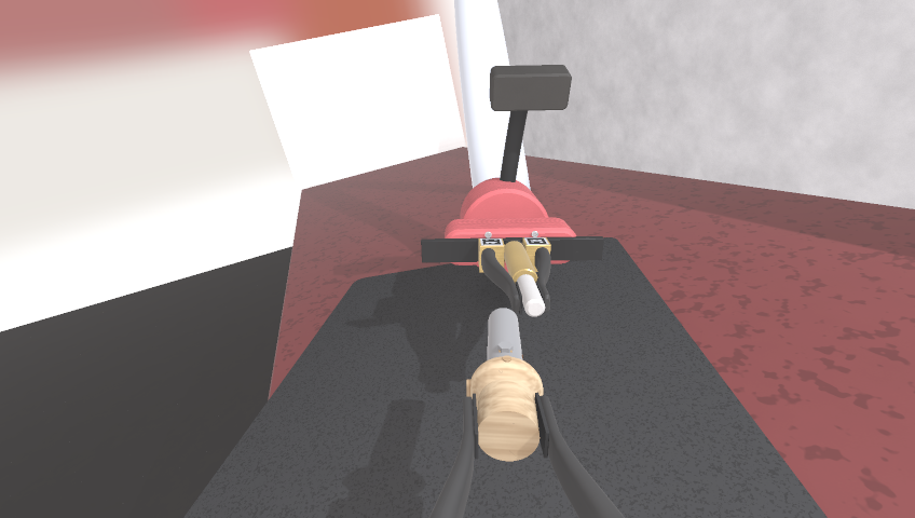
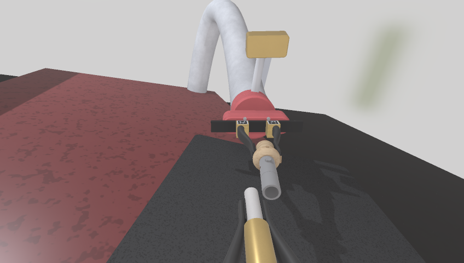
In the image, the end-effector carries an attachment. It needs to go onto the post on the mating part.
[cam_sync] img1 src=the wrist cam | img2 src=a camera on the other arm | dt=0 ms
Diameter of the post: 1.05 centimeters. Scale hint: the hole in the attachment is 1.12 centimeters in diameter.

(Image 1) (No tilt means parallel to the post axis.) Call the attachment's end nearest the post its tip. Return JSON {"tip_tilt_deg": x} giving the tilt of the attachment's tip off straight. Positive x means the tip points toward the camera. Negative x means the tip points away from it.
{"tip_tilt_deg": -1.5}

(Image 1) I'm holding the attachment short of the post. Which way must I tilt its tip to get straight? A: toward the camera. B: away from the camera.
A

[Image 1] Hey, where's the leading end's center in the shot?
(503, 320)

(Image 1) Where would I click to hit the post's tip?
(535, 309)

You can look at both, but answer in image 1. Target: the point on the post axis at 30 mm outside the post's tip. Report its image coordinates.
(547, 340)

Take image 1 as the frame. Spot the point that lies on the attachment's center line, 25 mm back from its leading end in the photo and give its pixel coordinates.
(504, 347)

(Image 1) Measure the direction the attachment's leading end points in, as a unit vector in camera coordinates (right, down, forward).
[0.09, -0.34, 0.94]

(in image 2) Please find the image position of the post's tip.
(250, 191)

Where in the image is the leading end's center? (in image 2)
(271, 192)

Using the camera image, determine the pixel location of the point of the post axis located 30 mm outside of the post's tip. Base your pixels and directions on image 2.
(247, 171)

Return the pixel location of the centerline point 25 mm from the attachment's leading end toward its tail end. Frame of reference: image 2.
(268, 175)

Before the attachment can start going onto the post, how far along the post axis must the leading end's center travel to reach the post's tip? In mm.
4.6 mm

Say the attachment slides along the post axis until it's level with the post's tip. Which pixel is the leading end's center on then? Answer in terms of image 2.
(272, 196)

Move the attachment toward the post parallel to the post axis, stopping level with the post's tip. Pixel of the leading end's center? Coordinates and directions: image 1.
(502, 316)

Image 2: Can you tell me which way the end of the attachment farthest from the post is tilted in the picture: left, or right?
Right

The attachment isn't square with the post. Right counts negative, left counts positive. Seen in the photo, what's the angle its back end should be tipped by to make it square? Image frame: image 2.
4.6°
